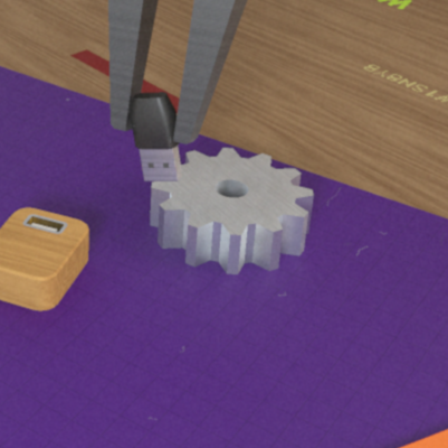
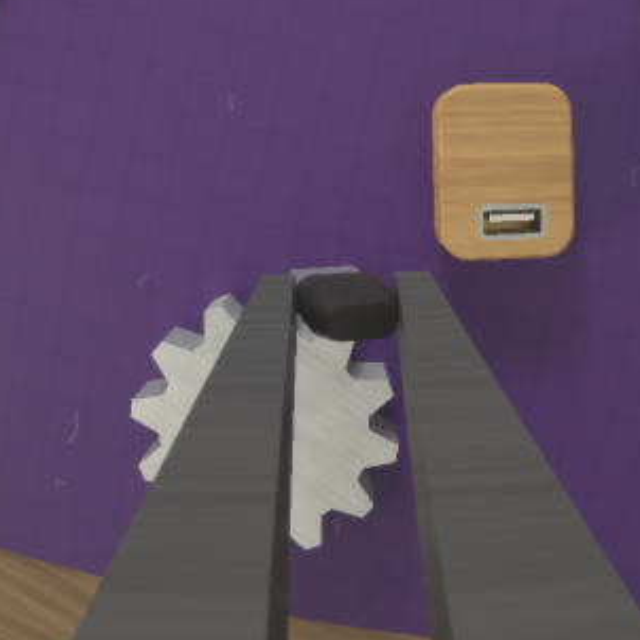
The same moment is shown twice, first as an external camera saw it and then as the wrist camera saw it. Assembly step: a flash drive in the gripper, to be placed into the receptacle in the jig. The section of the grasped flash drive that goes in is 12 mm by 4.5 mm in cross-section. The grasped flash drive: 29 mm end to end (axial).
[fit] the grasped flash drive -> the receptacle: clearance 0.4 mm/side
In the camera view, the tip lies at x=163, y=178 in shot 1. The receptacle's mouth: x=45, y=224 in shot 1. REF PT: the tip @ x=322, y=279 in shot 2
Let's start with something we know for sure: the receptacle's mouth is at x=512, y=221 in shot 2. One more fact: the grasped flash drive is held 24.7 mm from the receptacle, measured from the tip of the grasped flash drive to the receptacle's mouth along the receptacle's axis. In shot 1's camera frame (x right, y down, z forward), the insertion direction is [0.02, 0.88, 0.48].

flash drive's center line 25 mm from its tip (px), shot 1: x=152, y=108
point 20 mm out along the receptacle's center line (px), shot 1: x=44, y=175
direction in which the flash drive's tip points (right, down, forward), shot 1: [0.18, 0.94, 0.30]
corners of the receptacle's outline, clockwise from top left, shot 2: x=482, y=210, x=541, y=208, x=541, y=232, x=483, y=235
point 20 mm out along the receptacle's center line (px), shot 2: x=532, y=229
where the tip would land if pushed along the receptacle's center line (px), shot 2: x=324, y=262
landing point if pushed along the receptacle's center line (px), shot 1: x=160, y=240
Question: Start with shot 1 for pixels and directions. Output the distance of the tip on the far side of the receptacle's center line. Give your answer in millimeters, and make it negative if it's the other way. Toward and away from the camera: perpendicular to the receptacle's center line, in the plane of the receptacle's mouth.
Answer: -7.8
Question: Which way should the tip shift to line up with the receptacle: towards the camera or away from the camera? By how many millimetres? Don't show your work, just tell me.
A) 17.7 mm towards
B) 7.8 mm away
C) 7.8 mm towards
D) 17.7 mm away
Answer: B
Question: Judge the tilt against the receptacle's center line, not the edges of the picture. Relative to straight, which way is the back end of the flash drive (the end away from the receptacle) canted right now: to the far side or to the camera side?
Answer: Far side
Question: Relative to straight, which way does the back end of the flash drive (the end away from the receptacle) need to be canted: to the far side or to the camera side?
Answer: Camera side
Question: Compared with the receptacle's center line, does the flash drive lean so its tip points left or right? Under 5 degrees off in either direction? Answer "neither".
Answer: right
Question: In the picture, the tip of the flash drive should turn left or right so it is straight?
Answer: left
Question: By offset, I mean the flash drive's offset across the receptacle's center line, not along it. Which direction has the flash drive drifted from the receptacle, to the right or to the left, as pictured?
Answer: It has drifted to the right.
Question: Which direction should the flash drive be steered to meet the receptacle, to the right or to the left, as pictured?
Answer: It should be steered to the left.
